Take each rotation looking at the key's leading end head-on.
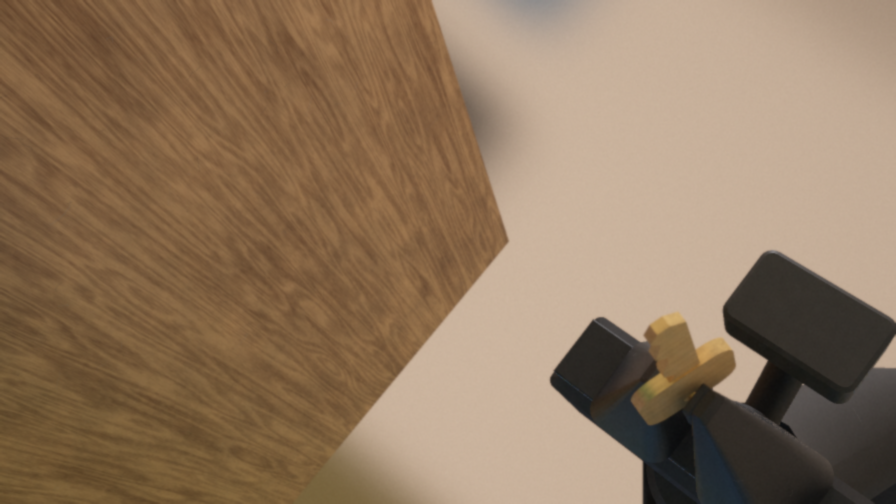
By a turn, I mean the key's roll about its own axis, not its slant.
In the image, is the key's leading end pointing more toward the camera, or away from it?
Toward

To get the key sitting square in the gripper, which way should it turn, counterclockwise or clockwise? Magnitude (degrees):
Counterclockwise, 18.7°
